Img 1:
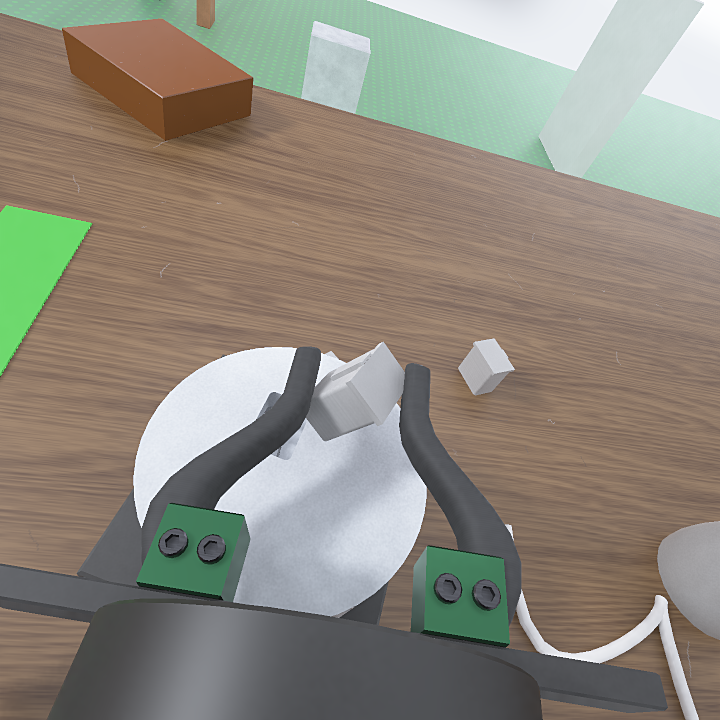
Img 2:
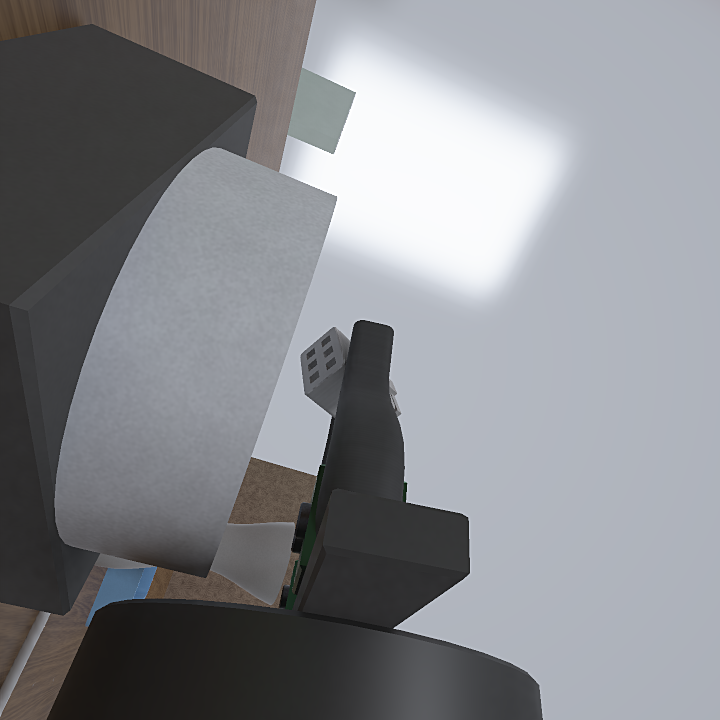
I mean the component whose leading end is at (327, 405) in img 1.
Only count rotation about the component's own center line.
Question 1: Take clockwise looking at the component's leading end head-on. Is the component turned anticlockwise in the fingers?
yes

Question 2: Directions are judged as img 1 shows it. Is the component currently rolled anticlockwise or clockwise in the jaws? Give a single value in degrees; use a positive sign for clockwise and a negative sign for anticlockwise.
+26
